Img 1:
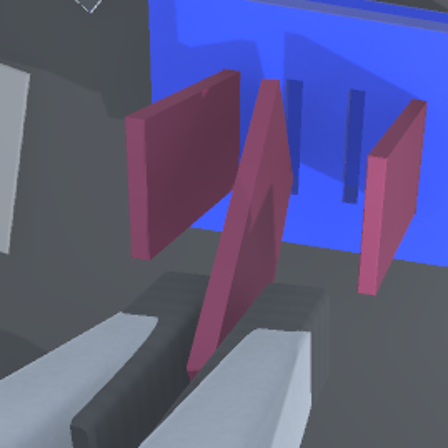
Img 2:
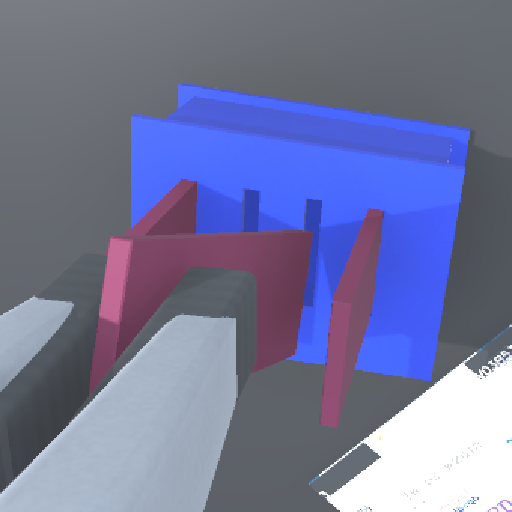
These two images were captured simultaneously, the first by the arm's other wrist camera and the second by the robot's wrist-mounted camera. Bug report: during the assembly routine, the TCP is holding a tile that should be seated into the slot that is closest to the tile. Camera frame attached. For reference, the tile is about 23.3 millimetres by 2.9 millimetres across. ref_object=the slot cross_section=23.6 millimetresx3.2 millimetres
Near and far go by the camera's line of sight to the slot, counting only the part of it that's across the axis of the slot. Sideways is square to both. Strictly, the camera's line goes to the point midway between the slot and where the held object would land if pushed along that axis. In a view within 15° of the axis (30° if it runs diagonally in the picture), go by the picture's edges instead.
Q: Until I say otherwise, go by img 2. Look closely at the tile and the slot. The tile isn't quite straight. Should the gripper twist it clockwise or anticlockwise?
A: clockwise

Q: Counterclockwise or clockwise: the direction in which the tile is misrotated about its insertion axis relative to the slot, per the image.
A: counterclockwise

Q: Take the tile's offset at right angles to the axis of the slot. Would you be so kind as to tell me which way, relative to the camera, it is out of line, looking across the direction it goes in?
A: Away from the camera

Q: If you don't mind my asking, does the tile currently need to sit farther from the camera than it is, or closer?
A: closer

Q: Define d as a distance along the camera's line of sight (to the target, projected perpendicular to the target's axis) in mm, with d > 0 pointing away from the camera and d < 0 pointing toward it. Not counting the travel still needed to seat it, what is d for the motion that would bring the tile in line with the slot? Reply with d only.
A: -3.8

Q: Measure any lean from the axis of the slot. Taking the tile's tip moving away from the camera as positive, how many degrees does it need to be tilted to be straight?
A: -18°

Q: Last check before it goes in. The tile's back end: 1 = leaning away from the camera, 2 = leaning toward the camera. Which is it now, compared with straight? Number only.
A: 2

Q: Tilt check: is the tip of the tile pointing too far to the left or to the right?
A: right

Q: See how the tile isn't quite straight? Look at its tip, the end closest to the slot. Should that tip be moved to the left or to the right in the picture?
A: Left
